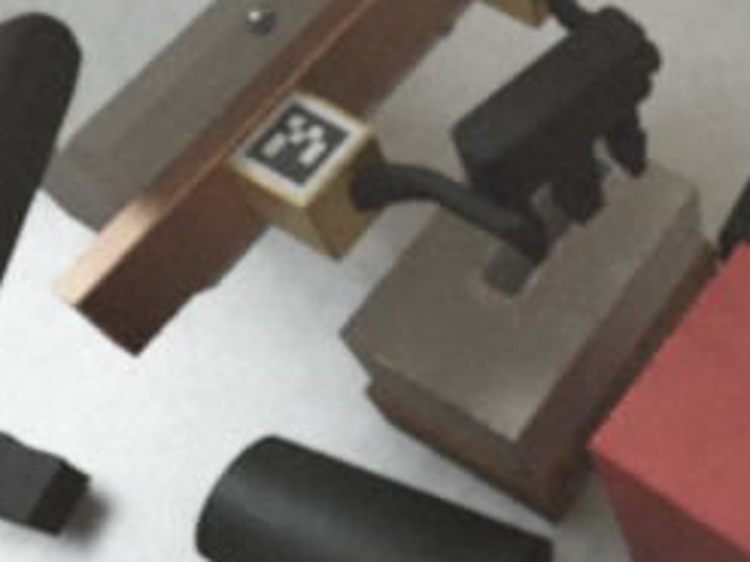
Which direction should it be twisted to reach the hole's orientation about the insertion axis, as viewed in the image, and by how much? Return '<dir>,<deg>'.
counterclockwise,12
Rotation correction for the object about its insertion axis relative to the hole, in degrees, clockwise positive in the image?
-12
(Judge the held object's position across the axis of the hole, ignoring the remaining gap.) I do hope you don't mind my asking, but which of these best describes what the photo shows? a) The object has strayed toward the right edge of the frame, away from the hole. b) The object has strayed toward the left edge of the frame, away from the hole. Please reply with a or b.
a
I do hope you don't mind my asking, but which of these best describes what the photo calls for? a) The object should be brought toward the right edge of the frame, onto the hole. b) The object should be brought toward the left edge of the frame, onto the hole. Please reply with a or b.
b
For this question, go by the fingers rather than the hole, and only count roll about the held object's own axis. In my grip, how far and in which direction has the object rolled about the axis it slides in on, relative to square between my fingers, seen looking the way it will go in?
12° clockwise
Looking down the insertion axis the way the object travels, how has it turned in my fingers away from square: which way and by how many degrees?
Clockwise, 12 degrees
